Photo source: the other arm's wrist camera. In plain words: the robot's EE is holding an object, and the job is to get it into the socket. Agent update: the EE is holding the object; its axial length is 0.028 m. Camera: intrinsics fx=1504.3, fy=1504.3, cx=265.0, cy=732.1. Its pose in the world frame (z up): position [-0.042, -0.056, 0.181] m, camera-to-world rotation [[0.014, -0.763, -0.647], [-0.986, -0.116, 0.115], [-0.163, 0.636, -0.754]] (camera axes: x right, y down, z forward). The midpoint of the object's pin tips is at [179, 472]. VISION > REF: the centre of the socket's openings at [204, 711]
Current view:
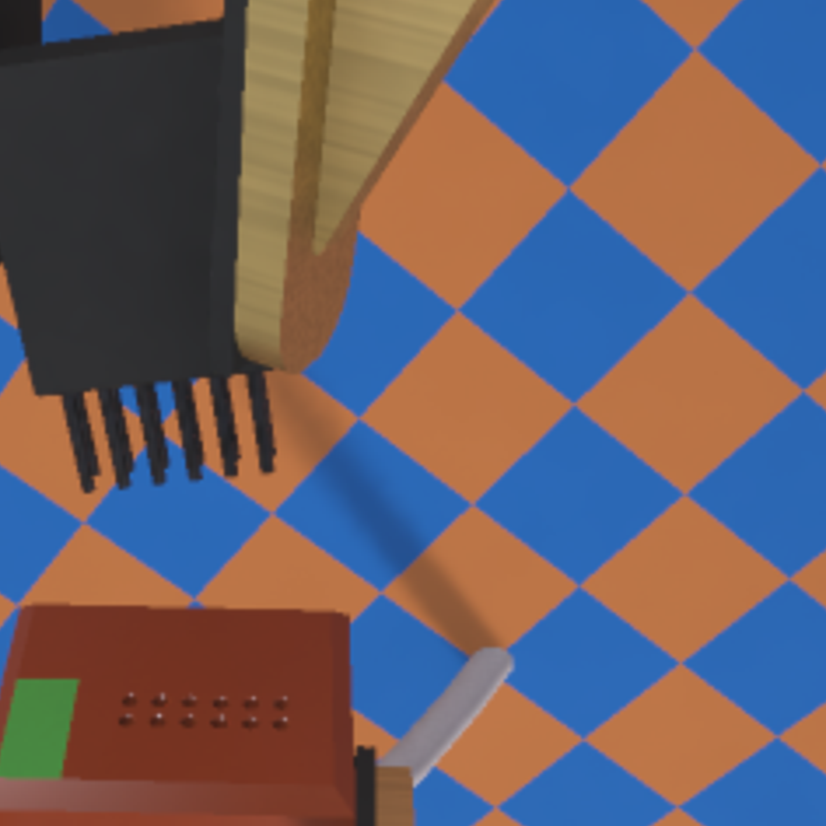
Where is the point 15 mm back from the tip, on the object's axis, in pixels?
[140, 262]
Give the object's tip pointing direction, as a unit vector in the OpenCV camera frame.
[0.14, 0.81, 0.57]
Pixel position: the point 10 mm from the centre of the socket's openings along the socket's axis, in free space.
[203, 614]
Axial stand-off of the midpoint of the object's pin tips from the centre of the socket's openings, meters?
0.0246 m
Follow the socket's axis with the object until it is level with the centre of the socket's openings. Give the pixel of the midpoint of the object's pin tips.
[187, 735]
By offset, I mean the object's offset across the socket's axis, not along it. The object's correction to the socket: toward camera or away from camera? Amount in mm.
Away from camera, 2.9 mm.
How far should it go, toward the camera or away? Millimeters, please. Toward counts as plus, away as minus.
-2.9 mm
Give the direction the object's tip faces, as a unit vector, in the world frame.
[-0.98, -0.16, 0.06]
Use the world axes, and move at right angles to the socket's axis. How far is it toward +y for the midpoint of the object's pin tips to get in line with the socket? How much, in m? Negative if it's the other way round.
-0.0008
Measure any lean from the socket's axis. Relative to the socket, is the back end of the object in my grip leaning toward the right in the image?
No
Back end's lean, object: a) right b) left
b
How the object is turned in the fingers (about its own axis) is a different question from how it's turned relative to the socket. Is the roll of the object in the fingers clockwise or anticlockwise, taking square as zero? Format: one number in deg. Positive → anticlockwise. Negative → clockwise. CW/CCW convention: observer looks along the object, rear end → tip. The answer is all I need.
25
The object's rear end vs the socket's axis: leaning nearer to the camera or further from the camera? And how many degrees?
6° further
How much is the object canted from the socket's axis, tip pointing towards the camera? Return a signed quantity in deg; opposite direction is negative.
6
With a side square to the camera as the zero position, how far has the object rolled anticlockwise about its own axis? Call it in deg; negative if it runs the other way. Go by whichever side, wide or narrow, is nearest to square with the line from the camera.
-10
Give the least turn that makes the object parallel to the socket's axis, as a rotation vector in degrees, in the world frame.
[0, -4, -9]
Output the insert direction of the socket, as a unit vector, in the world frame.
[-1.00, 0.00, -0.01]
